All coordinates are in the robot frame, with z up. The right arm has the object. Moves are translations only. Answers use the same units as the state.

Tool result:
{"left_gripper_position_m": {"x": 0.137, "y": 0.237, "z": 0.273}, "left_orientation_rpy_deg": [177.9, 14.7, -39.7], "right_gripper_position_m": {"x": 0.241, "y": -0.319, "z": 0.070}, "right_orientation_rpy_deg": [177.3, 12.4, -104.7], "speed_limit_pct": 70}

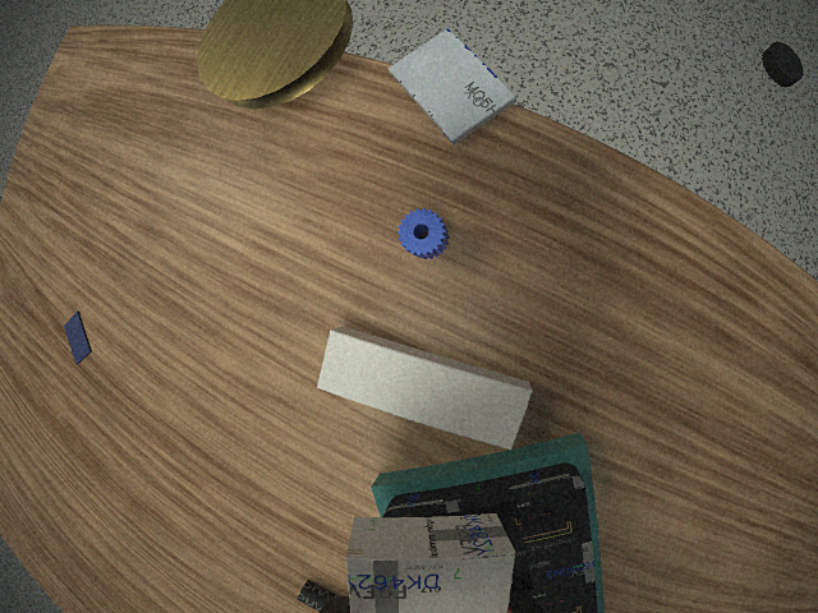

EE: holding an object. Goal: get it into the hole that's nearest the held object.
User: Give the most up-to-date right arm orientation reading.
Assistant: [177.3, 12.4, -104.7]
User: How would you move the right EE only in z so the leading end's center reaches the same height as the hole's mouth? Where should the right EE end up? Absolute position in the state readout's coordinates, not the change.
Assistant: {"x": 0.241, "y": -0.319, "z": 0.044}
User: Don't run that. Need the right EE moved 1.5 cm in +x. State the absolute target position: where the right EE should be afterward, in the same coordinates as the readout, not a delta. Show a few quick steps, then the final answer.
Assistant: Now at {"x": 0.241, "y": -0.319, "z": 0.070}
Move by {"x": 0.015, "y": 0.000, "z": 0.000}
x: 0.241 + 0.015 = 0.256
y: -0.319 + 0.000 = -0.319
z: 0.070 + 0.000 = 0.070
=> {"x": 0.256, "y": -0.319, "z": 0.070}
